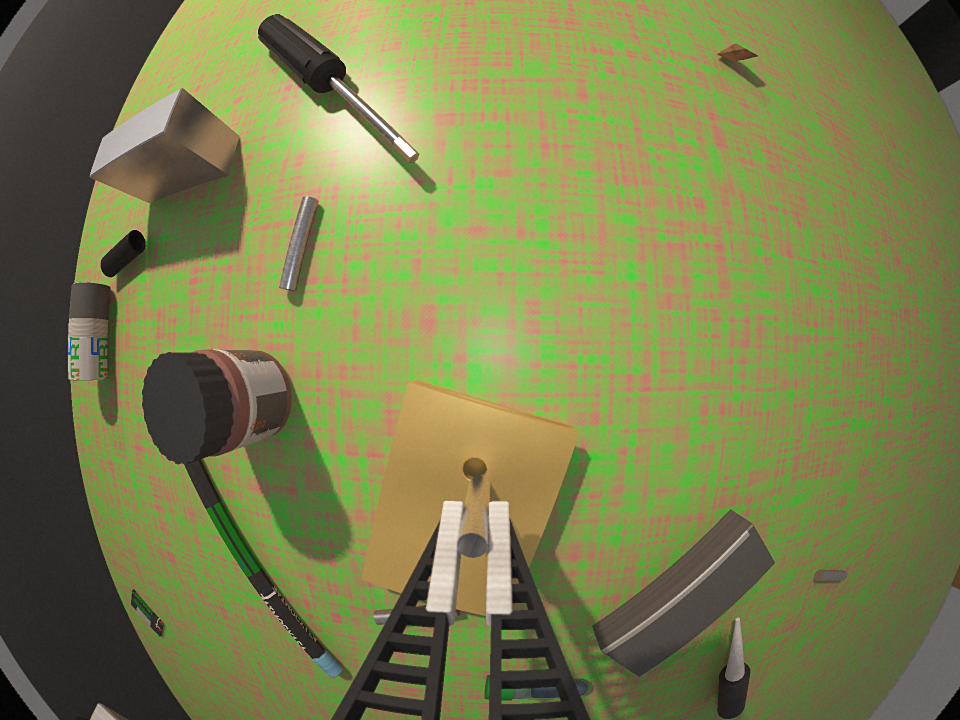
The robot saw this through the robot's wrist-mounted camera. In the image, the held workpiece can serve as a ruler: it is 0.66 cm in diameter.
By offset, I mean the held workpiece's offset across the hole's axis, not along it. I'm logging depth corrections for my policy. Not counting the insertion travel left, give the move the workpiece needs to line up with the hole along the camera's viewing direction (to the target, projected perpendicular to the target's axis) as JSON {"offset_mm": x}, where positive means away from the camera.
{"offset_mm": -5}
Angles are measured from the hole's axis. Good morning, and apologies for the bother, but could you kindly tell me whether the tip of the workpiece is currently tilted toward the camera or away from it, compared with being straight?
Toward
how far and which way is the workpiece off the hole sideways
2 mm right
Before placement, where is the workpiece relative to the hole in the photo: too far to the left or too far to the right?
It's too far to the right.
